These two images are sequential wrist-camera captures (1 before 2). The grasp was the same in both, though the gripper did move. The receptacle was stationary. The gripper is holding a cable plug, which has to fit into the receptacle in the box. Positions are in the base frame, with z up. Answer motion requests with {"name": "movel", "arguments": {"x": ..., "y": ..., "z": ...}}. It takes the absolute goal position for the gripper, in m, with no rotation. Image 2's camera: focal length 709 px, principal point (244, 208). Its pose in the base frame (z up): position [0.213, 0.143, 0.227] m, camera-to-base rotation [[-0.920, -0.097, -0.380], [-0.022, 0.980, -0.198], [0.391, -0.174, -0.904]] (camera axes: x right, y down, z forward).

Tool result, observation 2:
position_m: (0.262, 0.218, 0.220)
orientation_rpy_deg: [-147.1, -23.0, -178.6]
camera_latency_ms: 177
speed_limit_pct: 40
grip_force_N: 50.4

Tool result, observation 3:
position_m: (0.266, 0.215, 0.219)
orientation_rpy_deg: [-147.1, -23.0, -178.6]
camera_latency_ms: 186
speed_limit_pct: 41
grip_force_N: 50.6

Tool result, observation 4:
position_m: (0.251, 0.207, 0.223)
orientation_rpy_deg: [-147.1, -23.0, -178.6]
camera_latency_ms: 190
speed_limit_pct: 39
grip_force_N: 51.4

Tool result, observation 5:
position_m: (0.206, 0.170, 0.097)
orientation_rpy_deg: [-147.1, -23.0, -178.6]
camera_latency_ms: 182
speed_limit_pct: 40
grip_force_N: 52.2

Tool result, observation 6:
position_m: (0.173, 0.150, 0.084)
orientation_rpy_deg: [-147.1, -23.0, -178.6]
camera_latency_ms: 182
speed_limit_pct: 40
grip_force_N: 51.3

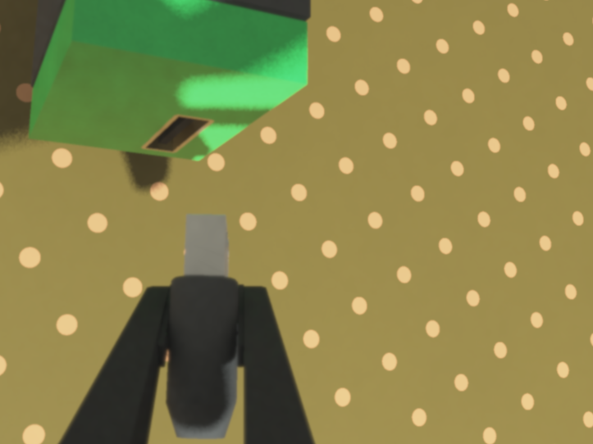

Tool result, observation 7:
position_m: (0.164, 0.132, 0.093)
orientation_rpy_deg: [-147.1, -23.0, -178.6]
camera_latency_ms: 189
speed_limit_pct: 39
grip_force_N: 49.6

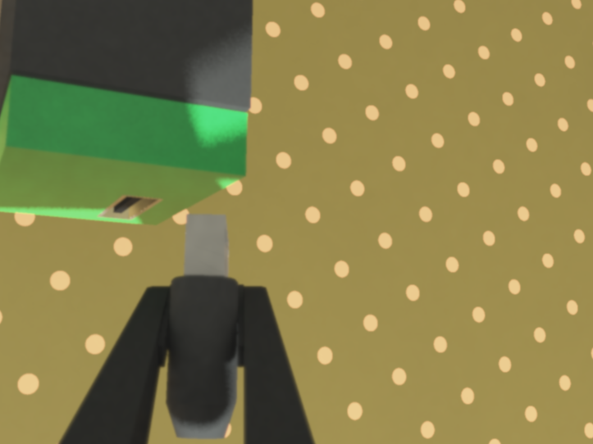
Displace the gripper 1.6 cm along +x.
{"name": "movel", "arguments": {"x": 0.180, "y": 0.132, "z": 0.093}}
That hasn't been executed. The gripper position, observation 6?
(0.173, 0.150, 0.084)
